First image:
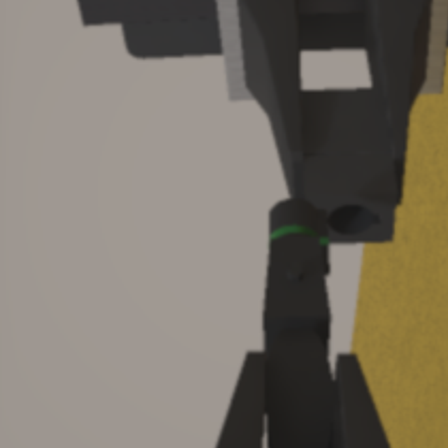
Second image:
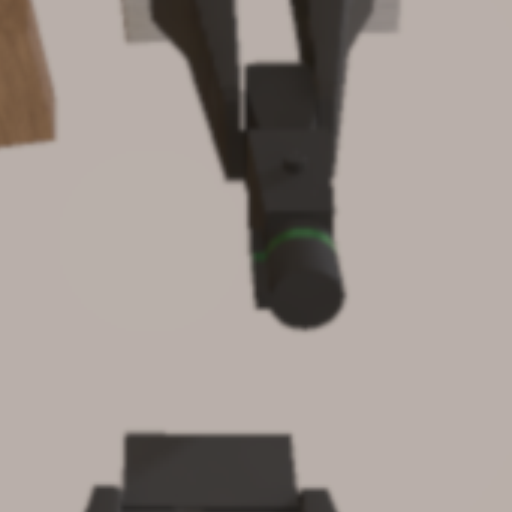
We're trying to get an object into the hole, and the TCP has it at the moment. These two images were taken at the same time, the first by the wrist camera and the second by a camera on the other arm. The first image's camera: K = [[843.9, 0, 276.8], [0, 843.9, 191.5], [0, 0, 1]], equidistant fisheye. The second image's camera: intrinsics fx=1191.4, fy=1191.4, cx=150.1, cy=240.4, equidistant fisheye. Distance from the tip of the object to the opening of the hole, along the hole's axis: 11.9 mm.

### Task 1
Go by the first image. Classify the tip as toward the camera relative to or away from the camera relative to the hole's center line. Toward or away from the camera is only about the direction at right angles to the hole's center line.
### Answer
Toward
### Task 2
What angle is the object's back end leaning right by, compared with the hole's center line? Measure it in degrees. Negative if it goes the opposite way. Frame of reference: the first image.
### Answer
0
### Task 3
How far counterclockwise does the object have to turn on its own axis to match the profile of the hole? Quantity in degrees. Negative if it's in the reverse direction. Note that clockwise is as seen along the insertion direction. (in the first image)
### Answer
+2
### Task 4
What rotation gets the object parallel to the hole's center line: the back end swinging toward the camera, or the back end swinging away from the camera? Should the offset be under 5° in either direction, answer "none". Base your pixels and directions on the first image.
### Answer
none
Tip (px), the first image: (293, 214)
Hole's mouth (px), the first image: (350, 220)
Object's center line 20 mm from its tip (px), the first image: (295, 310)
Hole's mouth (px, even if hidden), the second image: (205, 482)
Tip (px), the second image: (307, 301)
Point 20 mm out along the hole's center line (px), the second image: (202, 365)
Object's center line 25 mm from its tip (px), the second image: (287, 181)
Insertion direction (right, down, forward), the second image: [-0.02, 0.56, -0.83]
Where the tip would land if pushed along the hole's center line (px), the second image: (317, 371)
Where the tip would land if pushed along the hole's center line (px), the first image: (292, 164)
